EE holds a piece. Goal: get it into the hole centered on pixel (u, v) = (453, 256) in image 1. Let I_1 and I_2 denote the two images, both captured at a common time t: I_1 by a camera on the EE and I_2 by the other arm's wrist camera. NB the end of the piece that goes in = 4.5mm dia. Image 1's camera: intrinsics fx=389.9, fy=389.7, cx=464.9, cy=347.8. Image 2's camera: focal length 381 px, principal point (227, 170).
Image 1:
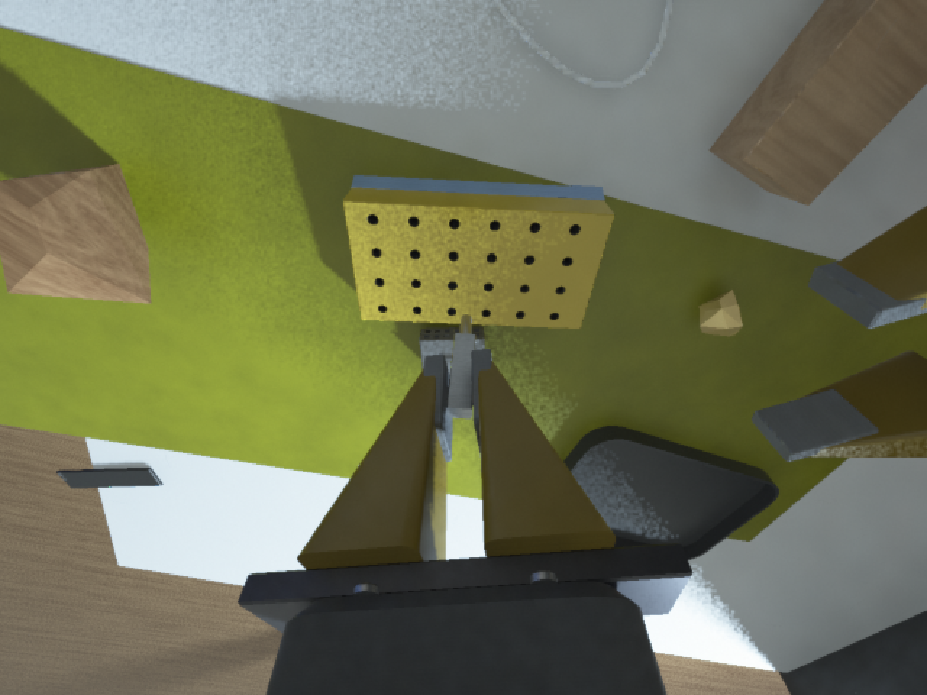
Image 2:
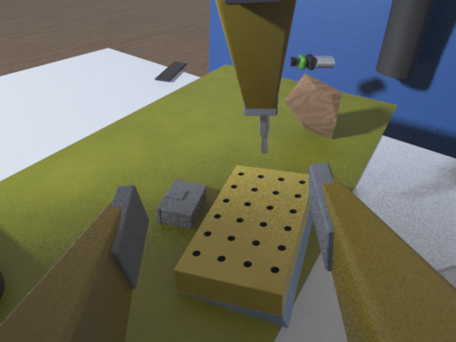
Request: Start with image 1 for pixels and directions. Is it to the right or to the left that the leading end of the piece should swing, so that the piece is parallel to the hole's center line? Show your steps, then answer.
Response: Leading end at (466, 318)
50 mm back along its center line: (458, 413)
If it were straight, that would be at (465, 414)
The difference has a component of 6.8 px to the left
At about 3.26 px/mm, that's 6.8 / 3.26 = 2.1 mm
Its tail end leans asin(2.1 / 50) = 2° that way, so its leading end points to the right
Final answer: left

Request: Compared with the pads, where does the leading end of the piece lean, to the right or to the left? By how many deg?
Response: 3° right

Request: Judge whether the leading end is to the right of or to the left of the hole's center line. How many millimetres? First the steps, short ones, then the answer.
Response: Leading end at (466, 318), hole at (453, 256)
Gap along the axis ≈ 49.4 mm
Pushed straight in, it lands at (466, 261)
Its miss has a component of 13.6 px to the right
Scale that way ≈ 2.0 px/mm
Offset = 13.6 / 2.0 = 6.8 mm
Final answer: 6.8 mm right
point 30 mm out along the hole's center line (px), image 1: (451, 288)
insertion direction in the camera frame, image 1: [0.01, -0.64, 0.77]
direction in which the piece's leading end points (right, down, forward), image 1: [0.05, -0.64, 0.77]
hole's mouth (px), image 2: (270, 207)
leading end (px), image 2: (264, 152)
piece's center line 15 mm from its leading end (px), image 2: (264, 130)
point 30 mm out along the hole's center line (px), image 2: (270, 172)
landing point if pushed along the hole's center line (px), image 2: (264, 212)
